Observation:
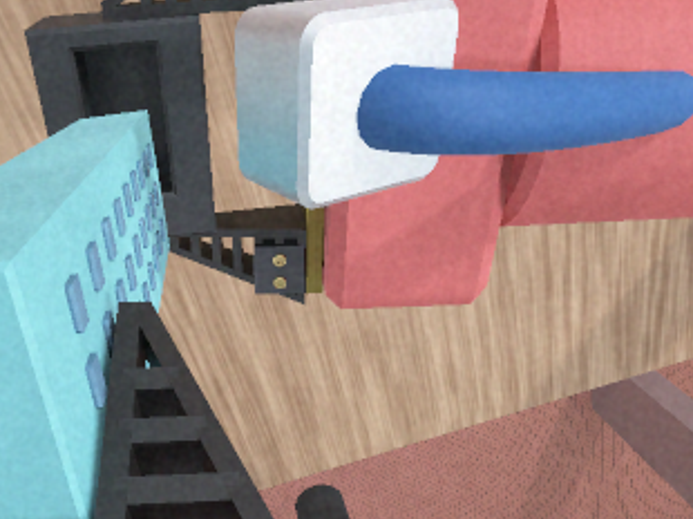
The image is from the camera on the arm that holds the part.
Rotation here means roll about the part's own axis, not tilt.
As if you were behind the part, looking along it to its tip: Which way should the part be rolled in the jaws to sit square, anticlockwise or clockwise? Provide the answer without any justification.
Clockwise

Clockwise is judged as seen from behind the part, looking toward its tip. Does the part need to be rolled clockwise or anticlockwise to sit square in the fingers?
Clockwise

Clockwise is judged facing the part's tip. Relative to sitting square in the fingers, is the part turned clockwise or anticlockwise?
Clockwise
